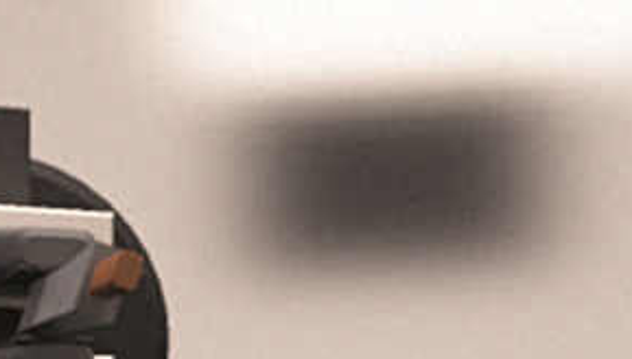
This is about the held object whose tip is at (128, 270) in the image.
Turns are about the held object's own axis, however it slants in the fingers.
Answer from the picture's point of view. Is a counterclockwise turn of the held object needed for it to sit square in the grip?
yes
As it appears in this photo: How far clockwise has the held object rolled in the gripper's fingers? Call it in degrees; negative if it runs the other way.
+18
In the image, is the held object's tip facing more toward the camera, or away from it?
toward
